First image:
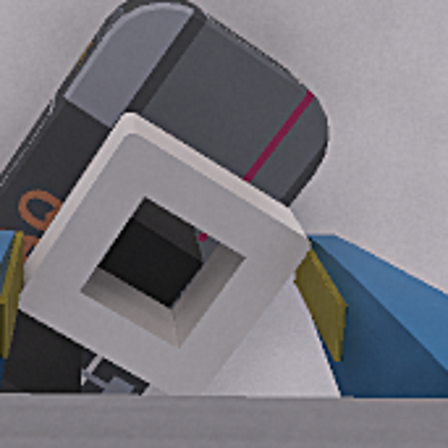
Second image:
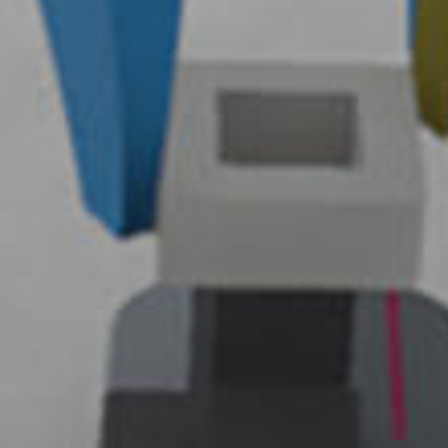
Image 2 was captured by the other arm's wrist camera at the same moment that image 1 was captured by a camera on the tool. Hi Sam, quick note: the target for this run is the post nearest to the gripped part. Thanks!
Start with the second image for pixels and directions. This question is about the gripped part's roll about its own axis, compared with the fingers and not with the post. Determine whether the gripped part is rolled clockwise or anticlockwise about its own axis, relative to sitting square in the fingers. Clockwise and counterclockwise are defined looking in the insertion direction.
clockwise
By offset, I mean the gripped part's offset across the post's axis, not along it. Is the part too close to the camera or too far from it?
Too far
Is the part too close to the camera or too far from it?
Too far
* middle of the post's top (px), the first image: (130, 276)
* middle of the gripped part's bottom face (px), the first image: (156, 241)
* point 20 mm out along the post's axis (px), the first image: (137, 350)
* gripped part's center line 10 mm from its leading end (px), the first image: (161, 272)
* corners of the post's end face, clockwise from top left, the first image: (117, 207), (204, 263), (143, 341), (58, 288)
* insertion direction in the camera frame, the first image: [0.00, -0.26, 0.96]
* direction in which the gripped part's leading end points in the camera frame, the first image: [0.00, -0.26, 0.96]
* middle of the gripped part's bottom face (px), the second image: (284, 215)
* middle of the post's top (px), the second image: (285, 250)
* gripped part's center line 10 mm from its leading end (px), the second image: (288, 133)
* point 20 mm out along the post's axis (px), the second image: (294, 81)
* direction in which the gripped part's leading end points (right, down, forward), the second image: [-0.05, 0.83, 0.56]
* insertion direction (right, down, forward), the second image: [-0.05, 0.83, 0.56]
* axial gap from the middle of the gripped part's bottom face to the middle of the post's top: 0.2 mm
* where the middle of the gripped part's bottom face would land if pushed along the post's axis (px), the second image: (284, 216)
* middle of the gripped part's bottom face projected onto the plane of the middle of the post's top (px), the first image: (156, 240)
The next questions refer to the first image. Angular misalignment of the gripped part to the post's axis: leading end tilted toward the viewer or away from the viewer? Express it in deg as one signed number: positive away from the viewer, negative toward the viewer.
0
